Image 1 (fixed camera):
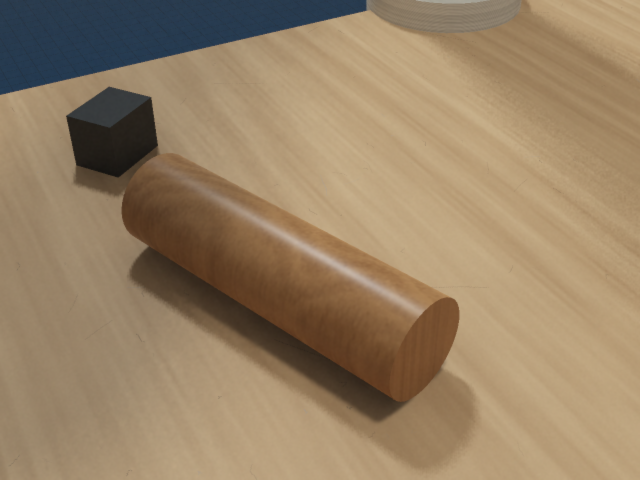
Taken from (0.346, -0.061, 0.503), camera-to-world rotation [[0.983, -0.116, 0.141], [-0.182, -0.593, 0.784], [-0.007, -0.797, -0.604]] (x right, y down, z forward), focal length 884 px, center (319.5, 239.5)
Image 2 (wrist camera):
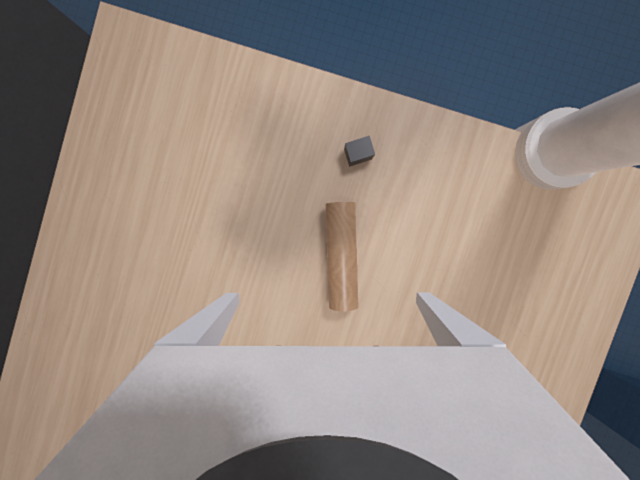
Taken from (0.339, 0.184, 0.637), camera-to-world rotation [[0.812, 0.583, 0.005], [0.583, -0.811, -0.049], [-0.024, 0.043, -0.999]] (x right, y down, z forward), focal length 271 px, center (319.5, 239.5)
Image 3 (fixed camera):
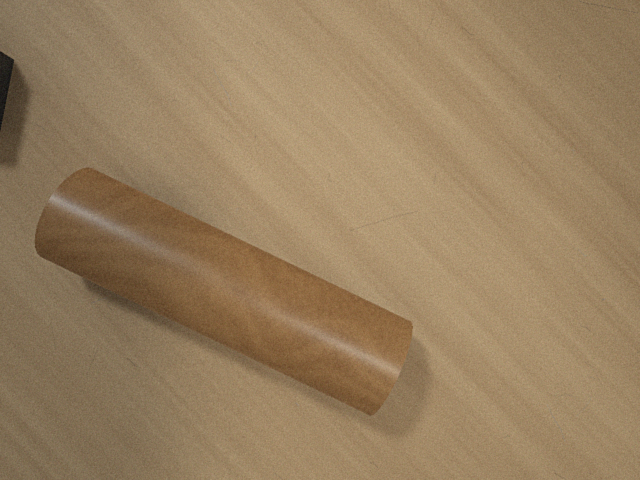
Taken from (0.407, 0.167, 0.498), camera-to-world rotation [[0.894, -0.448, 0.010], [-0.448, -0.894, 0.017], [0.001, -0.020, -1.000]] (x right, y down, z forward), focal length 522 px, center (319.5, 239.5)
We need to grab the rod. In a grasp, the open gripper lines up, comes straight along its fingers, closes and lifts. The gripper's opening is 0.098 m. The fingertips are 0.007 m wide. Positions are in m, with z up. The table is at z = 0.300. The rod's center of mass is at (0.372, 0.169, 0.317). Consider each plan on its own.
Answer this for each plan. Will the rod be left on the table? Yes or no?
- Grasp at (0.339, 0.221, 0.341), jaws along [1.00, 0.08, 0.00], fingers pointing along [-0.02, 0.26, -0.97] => Yes
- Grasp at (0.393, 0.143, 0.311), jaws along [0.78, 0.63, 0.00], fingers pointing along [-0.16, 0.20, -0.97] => No
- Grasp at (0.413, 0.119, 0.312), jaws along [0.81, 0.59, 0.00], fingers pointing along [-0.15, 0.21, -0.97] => Yes
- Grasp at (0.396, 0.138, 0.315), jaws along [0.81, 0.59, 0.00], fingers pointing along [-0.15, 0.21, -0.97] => No
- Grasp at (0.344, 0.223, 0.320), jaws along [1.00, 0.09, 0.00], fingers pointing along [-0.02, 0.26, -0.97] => Yes
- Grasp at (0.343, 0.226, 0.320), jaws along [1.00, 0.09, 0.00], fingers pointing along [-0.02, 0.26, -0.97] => Yes
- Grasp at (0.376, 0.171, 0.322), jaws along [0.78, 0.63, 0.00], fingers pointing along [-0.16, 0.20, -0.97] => No
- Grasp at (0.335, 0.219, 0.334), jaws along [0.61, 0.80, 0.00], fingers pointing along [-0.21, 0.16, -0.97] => Yes
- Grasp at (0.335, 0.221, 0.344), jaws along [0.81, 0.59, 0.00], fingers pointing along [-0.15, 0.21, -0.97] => Yes
